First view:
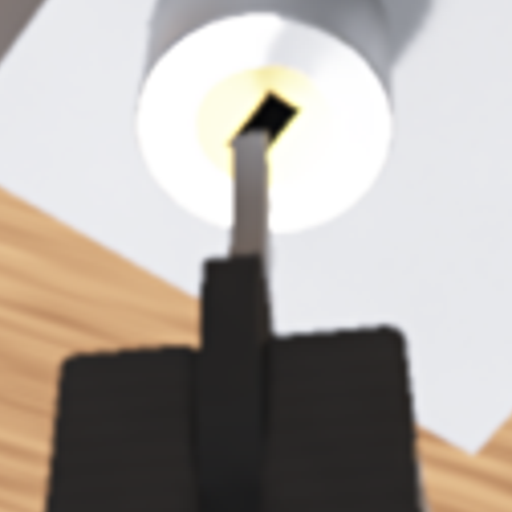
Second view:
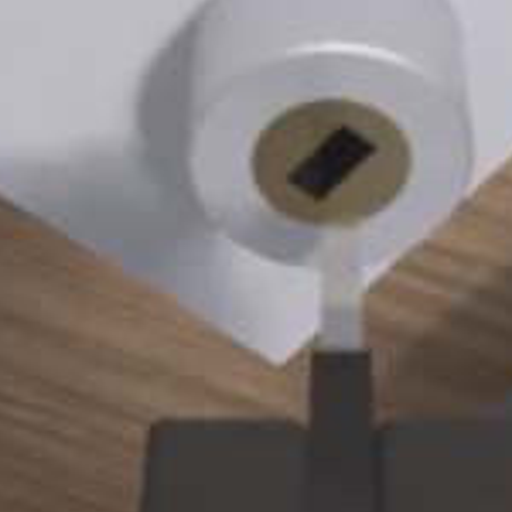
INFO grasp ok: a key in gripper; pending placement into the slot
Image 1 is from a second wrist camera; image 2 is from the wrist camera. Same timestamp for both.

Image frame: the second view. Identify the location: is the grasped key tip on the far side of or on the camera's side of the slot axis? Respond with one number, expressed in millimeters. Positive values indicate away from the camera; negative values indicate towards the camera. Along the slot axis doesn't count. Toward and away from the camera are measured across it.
1.8

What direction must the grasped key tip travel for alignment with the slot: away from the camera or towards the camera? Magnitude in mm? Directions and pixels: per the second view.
towards, 1.8 mm

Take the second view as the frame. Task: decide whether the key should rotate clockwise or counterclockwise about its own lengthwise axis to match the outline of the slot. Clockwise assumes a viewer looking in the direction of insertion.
clockwise

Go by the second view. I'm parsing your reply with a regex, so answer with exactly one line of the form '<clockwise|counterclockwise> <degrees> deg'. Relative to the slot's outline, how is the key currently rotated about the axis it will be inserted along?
counterclockwise 41 deg

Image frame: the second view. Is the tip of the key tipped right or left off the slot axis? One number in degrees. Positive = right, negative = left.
2

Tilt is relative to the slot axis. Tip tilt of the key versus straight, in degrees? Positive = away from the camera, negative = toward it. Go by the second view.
+3°

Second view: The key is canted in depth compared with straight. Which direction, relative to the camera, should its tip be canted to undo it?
Toward the camera
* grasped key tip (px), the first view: (252, 142)
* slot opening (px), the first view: (264, 127)
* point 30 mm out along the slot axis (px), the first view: (250, 354)
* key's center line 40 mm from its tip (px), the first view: (251, 502)
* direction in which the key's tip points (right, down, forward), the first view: [0.00, -0.49, 0.87]
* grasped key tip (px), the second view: (341, 224)
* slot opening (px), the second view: (331, 163)
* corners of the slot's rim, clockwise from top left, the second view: (283, 178), (342, 122), (379, 147), (320, 202)
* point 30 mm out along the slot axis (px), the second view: (343, 450)
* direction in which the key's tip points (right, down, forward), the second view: [0.00, -0.49, 0.87]
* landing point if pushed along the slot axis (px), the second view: (339, 181)
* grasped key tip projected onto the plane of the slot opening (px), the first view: (254, 109)
